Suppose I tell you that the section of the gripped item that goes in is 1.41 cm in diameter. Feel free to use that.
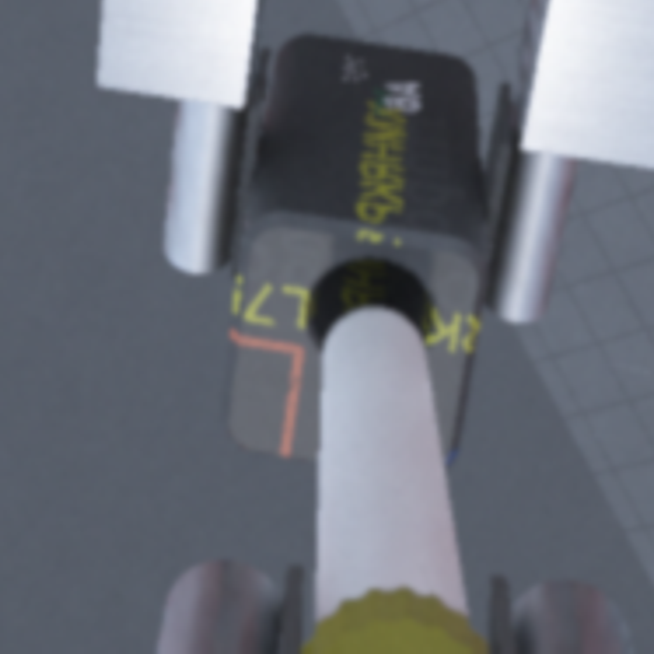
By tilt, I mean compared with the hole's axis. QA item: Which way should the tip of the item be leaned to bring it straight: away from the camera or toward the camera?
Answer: The tip should be leaned 20.1° toward the camera.
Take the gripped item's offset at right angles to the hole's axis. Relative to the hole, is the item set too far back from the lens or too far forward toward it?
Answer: Too far back from the lens, 2.3 mm.
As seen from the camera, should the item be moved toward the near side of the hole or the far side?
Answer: near
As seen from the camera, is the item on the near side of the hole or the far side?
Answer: far
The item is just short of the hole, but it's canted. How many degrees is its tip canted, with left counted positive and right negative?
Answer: +2.0°
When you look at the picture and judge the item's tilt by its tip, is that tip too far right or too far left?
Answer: The tip is too far left.
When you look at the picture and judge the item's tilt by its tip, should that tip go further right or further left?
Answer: The tip should go further right.
